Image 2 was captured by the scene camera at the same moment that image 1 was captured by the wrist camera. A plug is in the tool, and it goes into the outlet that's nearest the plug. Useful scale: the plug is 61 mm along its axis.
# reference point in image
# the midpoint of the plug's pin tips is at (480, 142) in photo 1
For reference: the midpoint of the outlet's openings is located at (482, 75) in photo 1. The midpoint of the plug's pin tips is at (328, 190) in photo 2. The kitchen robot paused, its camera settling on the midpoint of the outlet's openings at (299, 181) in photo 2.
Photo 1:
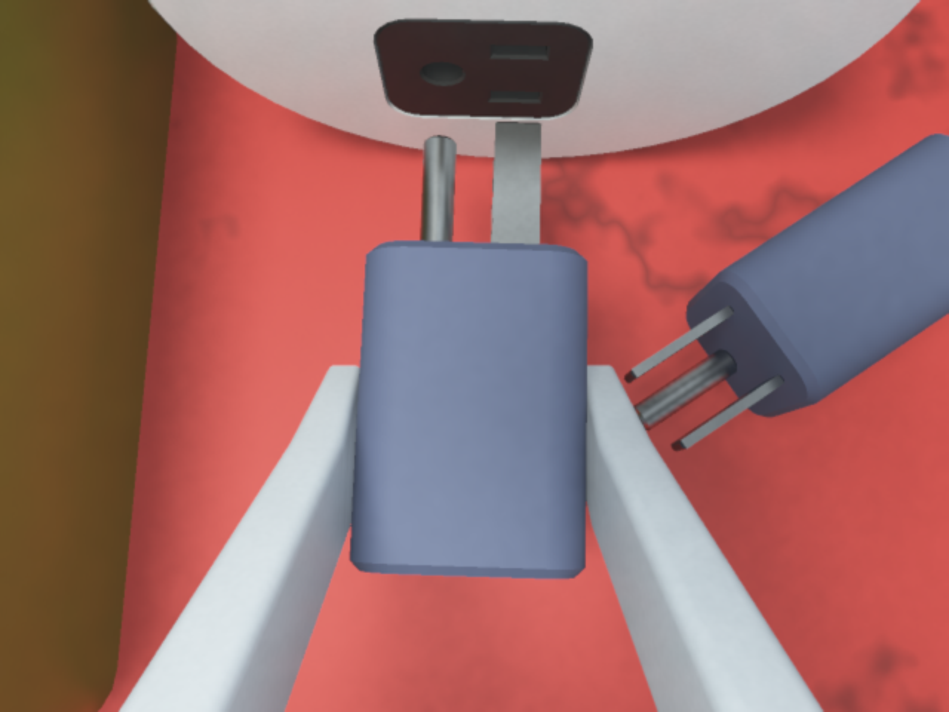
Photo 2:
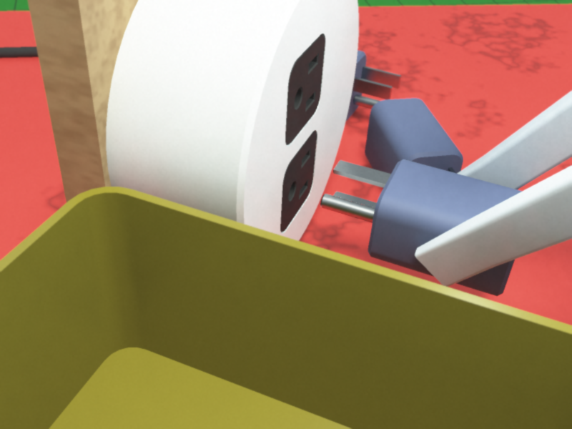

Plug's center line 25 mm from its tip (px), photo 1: (475, 309)
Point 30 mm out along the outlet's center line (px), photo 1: (477, 272)
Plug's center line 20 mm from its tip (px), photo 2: (387, 207)
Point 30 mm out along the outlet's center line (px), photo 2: (386, 206)
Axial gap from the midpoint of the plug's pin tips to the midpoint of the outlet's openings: 10.4 mm
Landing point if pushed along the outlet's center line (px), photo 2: (299, 182)
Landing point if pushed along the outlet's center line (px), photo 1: (482, 75)
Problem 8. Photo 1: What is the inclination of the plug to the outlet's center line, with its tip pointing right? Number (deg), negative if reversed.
+0.3
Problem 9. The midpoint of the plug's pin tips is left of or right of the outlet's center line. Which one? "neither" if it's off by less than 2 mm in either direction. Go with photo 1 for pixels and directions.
neither
